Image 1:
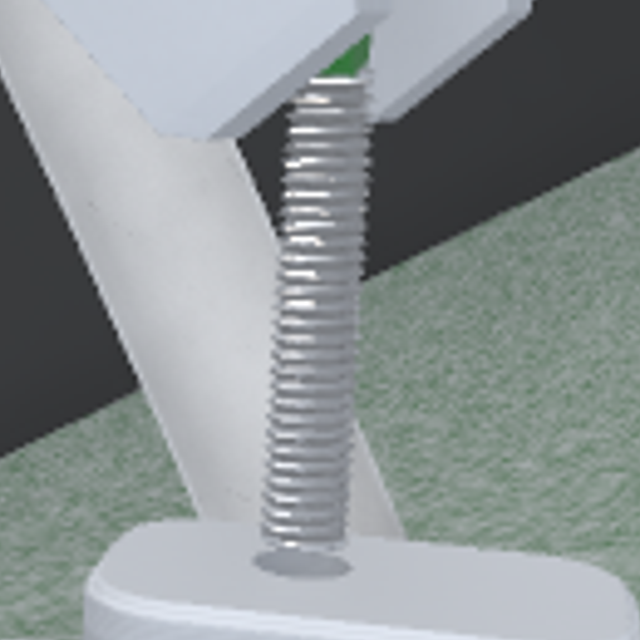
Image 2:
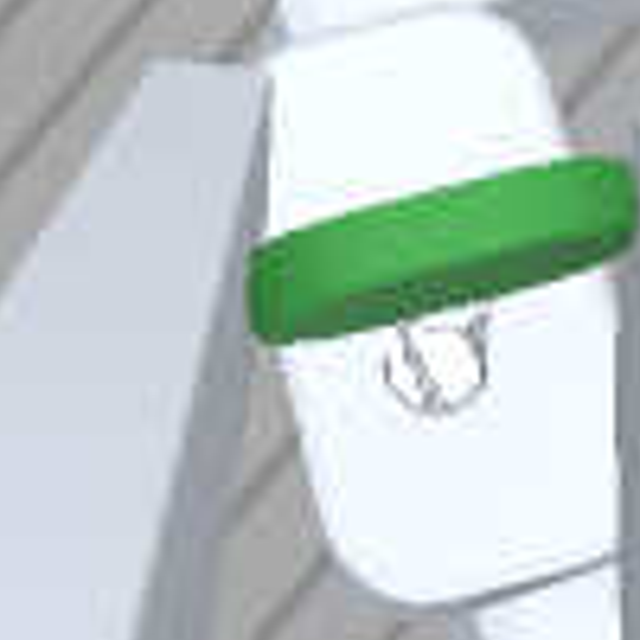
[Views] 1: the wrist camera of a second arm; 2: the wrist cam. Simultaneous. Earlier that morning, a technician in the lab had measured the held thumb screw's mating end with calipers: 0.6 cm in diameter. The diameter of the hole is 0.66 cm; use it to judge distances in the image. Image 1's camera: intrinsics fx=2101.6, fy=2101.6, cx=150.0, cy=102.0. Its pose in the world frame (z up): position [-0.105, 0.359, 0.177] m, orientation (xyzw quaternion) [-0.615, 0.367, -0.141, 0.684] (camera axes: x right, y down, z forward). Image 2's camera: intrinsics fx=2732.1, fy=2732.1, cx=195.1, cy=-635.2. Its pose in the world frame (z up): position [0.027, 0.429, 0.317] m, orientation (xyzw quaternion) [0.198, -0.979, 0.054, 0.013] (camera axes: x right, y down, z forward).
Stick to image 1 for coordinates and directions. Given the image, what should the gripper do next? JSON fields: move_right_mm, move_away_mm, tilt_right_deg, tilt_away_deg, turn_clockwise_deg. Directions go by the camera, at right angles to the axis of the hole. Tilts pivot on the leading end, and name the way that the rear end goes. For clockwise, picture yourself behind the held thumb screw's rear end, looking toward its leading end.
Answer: {"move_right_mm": 0.0, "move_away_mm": 0.0, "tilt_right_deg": 0, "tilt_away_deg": 0, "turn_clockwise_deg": 0}
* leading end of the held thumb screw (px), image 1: (303, 540)
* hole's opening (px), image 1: (301, 564)
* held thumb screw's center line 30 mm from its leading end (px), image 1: (331, 91)
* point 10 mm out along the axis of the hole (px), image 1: (311, 416)
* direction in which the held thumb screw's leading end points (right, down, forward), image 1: [-0.06, 1.00, 0.08]
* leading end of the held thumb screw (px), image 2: (435, 357)
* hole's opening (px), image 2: (435, 360)
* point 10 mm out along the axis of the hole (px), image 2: (436, 338)
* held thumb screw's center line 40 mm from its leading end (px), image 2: (443, 246)
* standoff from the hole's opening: 1.6 mm
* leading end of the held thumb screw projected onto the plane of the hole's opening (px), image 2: (435, 360)
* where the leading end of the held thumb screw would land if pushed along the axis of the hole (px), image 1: (301, 564)
